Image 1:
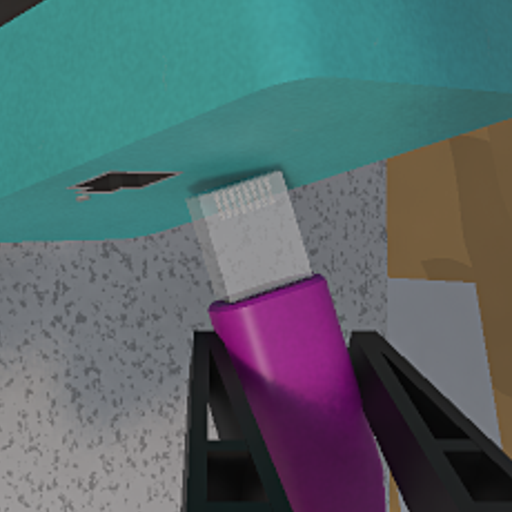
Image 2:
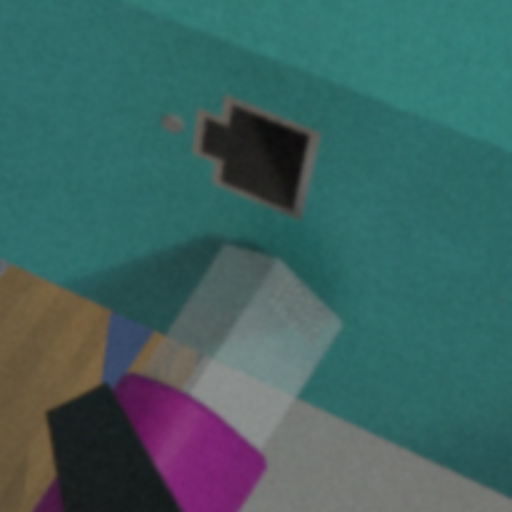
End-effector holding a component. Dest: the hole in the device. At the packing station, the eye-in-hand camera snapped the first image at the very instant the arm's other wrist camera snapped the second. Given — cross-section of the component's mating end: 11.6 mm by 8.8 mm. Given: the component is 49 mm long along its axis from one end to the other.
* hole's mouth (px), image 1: [125, 180]
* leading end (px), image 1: [231, 183]
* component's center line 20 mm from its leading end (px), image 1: [275, 324]
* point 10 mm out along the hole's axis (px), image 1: [138, 254]
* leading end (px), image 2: [285, 282]
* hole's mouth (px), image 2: [263, 159]
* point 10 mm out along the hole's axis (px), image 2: [207, 245]
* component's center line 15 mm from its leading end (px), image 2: [197, 416]
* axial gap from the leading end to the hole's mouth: 0.16 cm
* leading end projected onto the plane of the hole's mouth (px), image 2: [294, 268]
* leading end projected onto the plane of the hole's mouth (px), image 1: [229, 171]

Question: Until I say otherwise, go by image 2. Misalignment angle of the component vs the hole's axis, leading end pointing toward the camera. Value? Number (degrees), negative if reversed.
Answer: 14

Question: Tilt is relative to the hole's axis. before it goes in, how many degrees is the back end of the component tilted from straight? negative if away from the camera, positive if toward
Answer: -14°

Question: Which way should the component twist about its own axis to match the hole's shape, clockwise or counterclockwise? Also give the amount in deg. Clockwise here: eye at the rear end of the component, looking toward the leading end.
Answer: 34° clockwise

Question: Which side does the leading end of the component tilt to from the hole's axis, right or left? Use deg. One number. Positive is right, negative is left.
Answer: 1

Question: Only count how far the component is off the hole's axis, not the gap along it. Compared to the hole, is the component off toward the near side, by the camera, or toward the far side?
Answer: Toward the far side, 13.8 mm.

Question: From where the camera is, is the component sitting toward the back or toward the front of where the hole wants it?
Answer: back

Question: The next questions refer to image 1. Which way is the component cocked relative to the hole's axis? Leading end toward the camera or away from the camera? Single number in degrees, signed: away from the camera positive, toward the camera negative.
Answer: -13

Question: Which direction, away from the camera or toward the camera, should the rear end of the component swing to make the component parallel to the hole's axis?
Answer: toward
